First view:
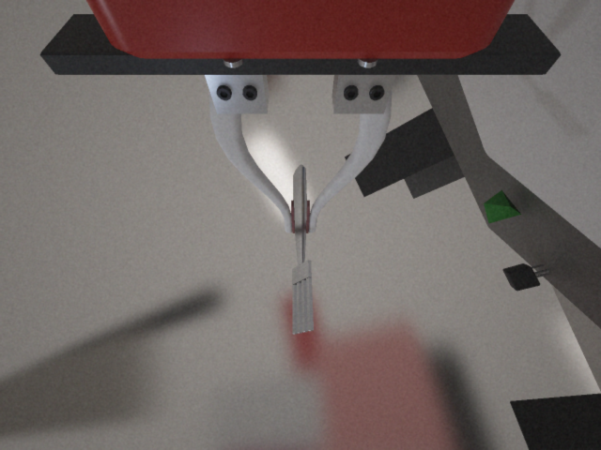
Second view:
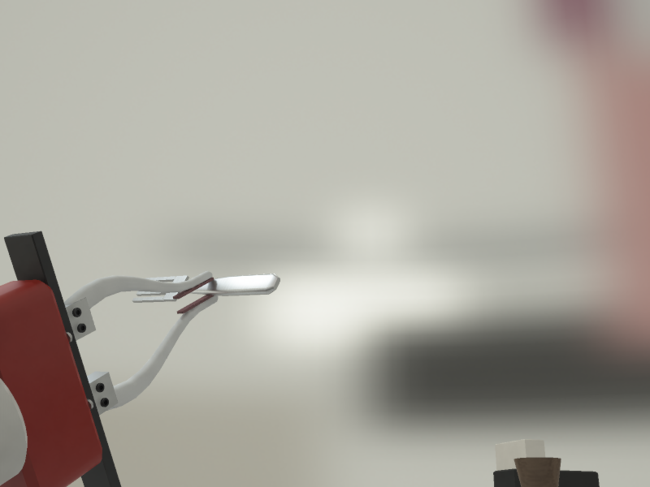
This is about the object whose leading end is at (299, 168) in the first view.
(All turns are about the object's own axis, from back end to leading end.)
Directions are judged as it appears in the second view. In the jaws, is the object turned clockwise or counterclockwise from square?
counterclockwise

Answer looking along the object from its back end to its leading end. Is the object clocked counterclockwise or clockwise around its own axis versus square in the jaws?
clockwise

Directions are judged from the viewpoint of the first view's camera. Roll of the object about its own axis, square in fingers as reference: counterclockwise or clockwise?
clockwise

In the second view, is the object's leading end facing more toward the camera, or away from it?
toward

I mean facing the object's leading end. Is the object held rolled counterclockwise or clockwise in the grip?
counterclockwise
